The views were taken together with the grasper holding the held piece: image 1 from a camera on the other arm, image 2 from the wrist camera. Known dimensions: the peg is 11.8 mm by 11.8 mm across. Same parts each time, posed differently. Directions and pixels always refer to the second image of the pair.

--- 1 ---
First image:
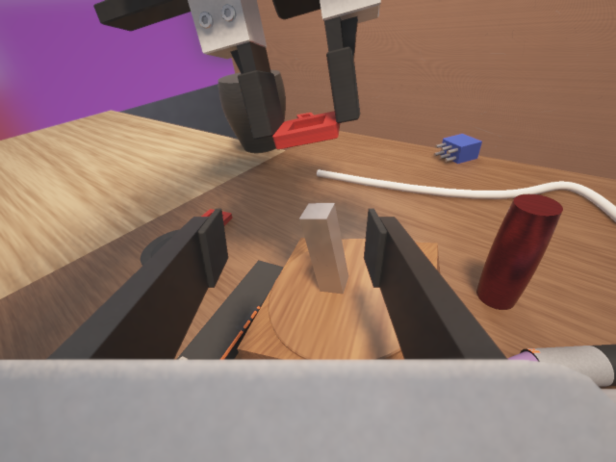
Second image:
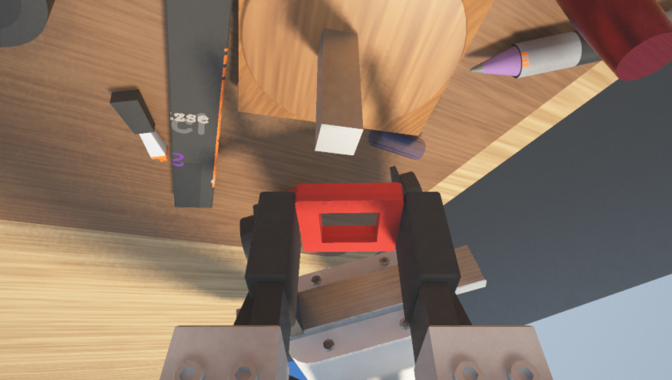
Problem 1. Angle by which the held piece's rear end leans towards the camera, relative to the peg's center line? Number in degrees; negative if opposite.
2

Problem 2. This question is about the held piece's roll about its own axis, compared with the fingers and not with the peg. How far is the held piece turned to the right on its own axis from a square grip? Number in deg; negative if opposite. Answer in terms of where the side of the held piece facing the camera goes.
-2

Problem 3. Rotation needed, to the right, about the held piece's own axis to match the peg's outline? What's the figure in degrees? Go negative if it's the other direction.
13

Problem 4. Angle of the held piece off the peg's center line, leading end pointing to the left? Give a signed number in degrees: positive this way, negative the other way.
-1

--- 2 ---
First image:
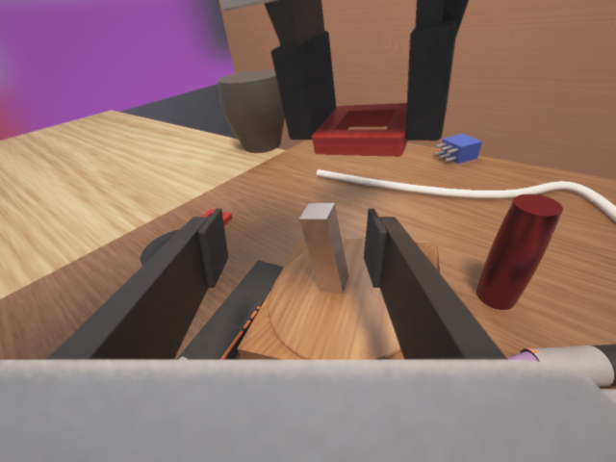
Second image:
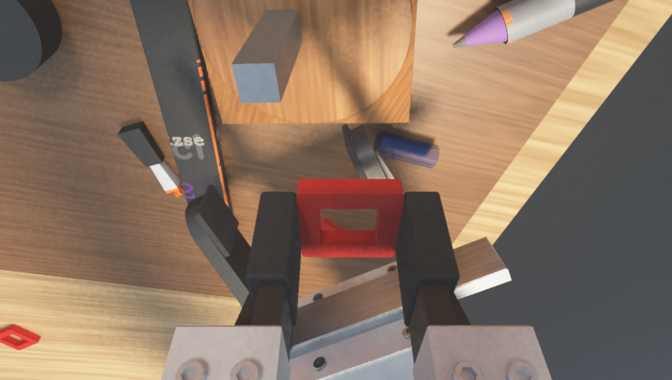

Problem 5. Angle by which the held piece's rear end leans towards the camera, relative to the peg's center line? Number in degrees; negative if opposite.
-2

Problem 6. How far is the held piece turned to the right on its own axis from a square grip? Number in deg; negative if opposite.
0

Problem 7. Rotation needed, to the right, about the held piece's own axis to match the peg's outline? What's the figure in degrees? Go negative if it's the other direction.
-4

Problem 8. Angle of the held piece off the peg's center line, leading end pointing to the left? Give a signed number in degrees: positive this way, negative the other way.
5
